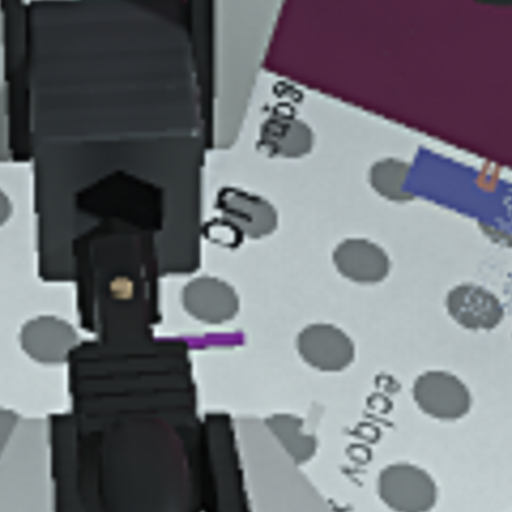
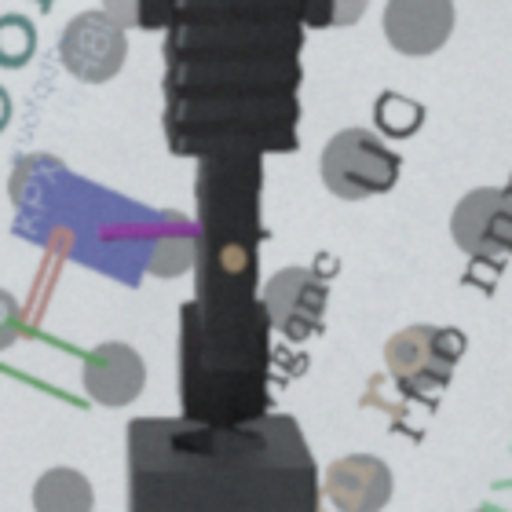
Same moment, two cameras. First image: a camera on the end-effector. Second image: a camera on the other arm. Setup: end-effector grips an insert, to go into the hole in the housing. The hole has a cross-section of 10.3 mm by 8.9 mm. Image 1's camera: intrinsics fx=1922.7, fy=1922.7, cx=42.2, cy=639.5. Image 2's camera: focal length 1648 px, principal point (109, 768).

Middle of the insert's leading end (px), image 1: (113, 255)
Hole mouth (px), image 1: (119, 211)
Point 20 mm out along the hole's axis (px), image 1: (131, 347)
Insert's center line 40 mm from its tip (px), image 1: (140, 486)
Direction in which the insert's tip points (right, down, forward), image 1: [-0.03, -0.65, 0.76]
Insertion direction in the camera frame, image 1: [-0.03, -0.78, 0.63]
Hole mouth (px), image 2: (218, 441)
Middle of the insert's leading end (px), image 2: (222, 407)
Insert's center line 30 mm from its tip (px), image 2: (230, 81)
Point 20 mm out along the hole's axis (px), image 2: (220, 220)
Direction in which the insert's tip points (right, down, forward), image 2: [0.02, 0.78, 0.63]
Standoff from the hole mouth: 2.1 mm
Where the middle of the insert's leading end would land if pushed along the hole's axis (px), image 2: (222, 428)
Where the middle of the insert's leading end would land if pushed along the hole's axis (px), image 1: (112, 242)
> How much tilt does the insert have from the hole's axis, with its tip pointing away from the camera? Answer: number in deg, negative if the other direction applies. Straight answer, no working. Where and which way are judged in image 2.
11
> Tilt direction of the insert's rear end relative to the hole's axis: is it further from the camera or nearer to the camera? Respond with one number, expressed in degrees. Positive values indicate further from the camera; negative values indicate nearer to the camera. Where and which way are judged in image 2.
-11
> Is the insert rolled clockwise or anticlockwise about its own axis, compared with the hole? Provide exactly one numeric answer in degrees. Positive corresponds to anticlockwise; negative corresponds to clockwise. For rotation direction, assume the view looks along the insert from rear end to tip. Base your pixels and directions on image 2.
1
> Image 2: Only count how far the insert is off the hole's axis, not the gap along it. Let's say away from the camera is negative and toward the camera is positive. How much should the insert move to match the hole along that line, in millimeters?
+4.0 mm
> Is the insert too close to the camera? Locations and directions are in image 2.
No.
